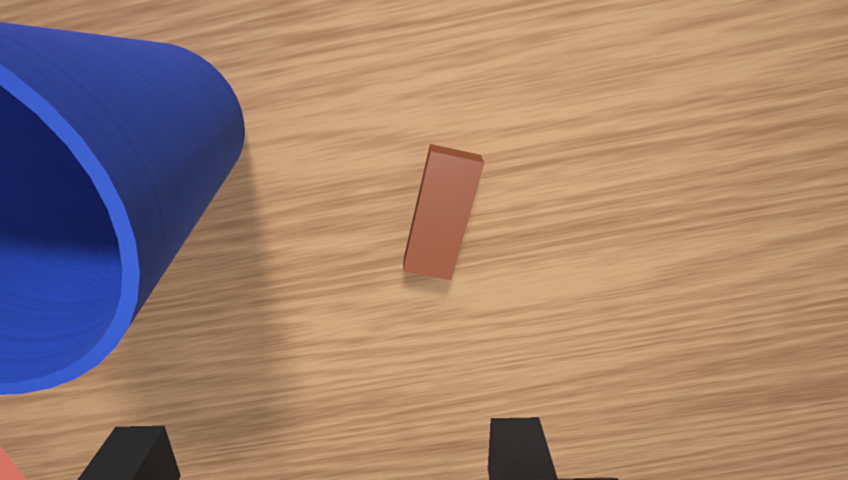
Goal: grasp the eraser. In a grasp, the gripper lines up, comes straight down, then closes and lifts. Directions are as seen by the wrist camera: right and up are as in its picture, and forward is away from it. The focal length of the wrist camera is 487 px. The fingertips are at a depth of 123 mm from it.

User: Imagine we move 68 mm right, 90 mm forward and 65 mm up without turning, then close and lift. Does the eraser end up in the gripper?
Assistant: No

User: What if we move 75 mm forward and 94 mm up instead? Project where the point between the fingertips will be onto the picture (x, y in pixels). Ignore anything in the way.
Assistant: (366, 135)

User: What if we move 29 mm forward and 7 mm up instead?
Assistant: (349, 384)
